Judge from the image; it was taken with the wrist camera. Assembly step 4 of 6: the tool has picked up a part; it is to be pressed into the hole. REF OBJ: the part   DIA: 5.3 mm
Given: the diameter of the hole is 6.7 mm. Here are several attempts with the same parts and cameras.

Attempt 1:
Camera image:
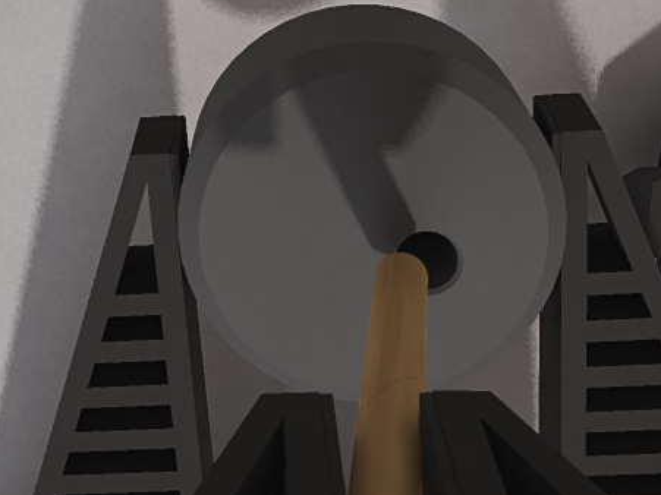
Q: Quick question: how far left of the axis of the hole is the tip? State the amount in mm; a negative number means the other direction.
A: 2.9
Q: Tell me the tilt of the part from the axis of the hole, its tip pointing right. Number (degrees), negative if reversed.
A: 7
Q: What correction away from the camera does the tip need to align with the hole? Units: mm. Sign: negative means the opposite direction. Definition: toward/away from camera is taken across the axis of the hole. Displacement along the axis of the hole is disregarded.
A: 1.6
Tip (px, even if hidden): [401, 274]
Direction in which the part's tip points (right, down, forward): [0.17, -0.22, 0.96]
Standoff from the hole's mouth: 4.7 mm

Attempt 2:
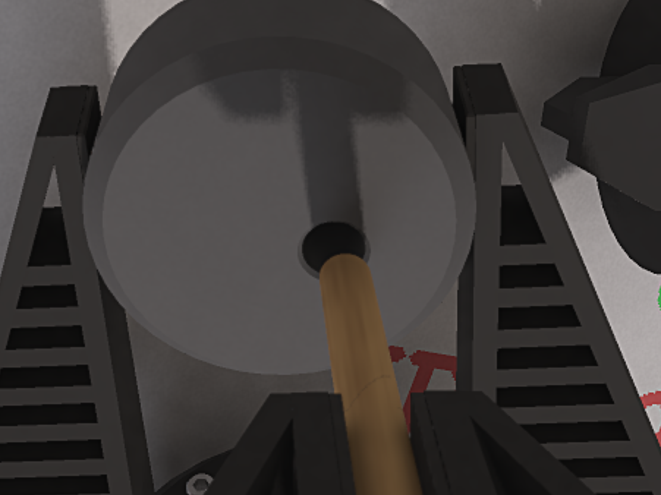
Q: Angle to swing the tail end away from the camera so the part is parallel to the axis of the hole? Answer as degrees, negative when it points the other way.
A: 9
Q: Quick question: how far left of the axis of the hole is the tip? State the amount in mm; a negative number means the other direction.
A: -0.9
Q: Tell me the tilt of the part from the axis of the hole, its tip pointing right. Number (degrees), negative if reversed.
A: -2
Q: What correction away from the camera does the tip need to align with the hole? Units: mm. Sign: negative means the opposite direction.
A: -0.8
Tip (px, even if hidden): [344, 276]
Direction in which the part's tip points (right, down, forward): [0.01, -0.21, 0.98]
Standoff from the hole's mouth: 3.3 mm

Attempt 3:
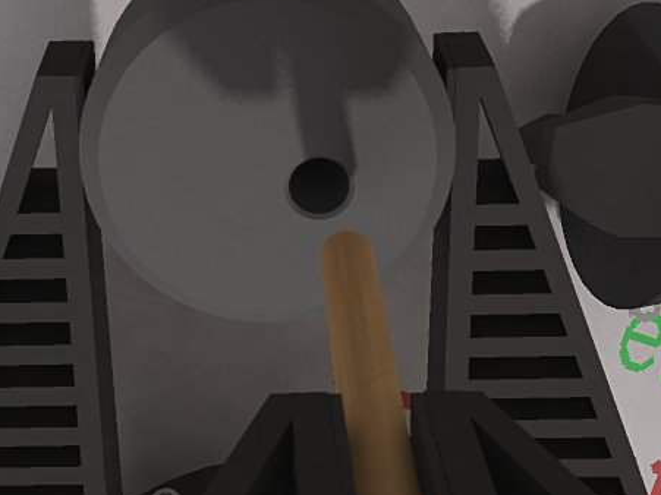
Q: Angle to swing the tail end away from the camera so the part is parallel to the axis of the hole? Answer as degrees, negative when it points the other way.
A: -3
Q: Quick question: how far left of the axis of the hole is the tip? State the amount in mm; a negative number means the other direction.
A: -1.7
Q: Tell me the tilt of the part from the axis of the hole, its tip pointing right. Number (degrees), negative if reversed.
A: 1
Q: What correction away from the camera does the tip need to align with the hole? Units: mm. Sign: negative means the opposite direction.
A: -2.9
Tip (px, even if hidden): [346, 251]
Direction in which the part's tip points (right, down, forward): [0.01, -0.31, 0.95]
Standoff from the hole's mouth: 9.7 mm
